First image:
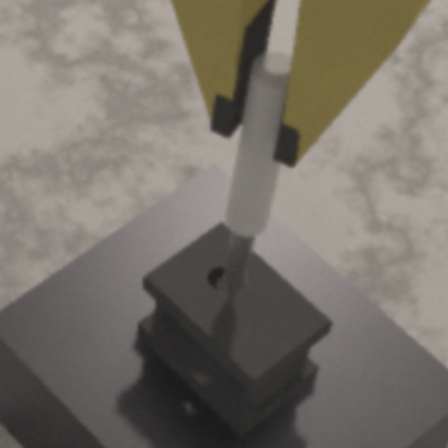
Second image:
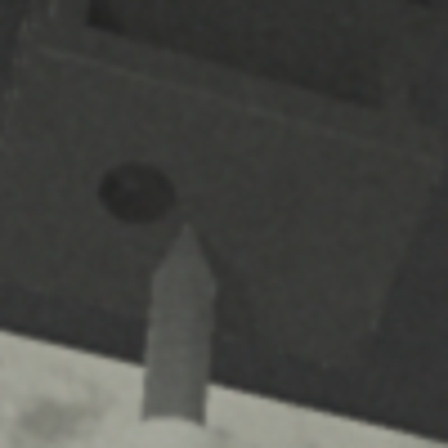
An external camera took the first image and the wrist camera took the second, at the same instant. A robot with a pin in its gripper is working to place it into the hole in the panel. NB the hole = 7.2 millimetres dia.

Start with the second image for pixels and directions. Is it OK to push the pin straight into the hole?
No. Shift the pin 5.1 mm left and 3.3 mm towards the camera. Then guide it straight in.
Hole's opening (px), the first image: (221, 278)
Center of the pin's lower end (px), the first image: (230, 297)
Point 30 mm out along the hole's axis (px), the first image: (235, 207)
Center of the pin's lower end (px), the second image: (188, 229)
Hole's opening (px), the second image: (137, 194)
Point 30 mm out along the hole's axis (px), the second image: (114, 400)
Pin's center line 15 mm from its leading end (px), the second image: (180, 327)
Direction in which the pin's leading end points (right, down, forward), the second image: [-0.03, -0.71, 0.70]
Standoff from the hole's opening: 0.1 mm
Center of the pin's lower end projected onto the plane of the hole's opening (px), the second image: (188, 228)
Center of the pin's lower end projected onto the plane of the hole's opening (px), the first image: (230, 298)
